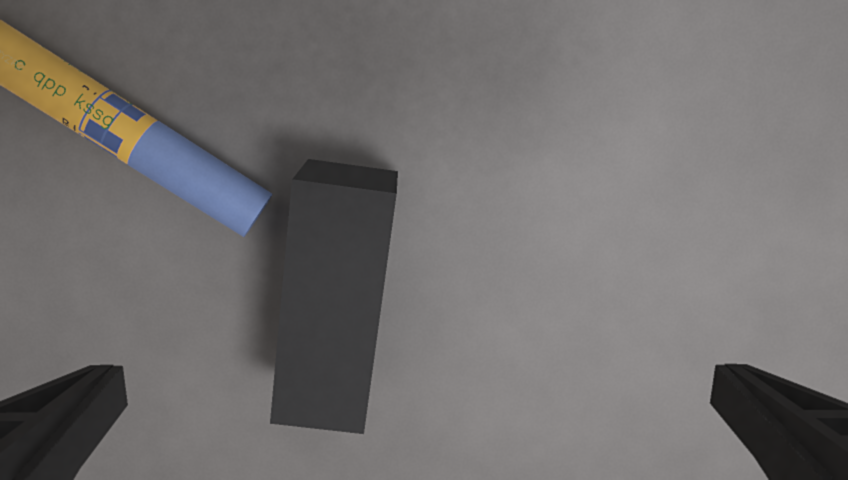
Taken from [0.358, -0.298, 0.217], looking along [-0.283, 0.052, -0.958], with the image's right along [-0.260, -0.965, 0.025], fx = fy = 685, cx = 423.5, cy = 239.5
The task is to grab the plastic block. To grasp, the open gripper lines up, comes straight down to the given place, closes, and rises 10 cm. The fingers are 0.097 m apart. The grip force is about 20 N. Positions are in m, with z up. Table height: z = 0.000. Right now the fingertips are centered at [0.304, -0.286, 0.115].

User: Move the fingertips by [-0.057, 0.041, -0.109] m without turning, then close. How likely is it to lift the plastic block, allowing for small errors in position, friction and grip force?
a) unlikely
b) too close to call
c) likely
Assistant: b

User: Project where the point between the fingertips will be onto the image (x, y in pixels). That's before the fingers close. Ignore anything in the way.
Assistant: [343, 401]

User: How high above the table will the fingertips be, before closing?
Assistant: 0.006 m

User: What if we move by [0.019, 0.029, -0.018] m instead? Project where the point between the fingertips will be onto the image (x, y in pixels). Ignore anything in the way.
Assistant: [243, 284]

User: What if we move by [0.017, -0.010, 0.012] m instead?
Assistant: [464, 303]
